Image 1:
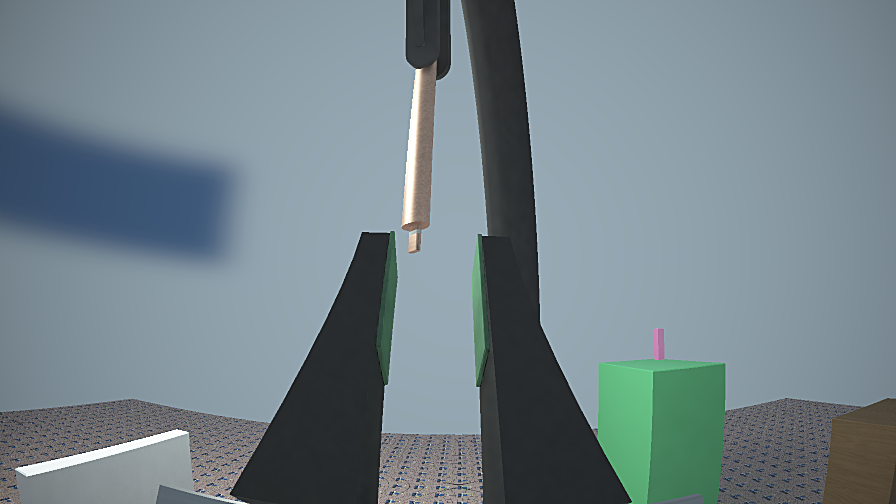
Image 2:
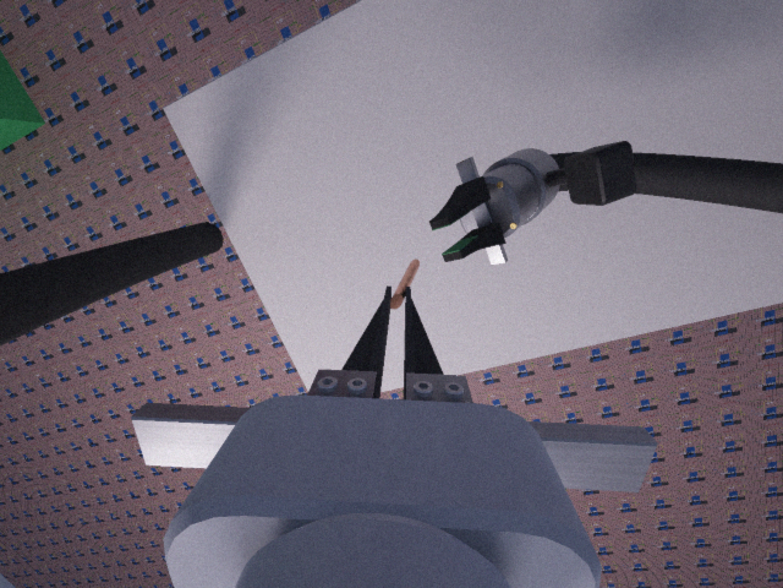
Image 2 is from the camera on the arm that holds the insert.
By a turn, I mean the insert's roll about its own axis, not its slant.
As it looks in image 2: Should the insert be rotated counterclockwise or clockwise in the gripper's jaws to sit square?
counterclockwise

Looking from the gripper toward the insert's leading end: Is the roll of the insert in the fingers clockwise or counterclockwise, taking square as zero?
clockwise

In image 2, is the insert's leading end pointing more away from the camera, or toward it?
away

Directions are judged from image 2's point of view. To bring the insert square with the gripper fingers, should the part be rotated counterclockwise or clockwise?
counterclockwise

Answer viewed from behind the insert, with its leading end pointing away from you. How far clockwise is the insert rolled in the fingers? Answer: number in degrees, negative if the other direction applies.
28
